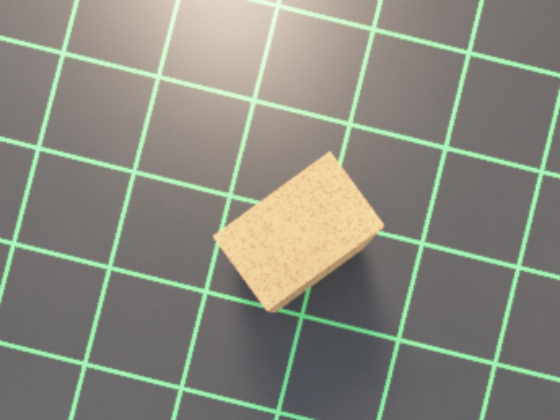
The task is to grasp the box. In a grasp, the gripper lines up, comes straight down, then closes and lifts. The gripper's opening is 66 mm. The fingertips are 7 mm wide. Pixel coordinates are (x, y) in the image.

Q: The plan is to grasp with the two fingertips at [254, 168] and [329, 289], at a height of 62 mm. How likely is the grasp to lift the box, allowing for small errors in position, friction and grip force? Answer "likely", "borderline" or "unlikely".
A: likely
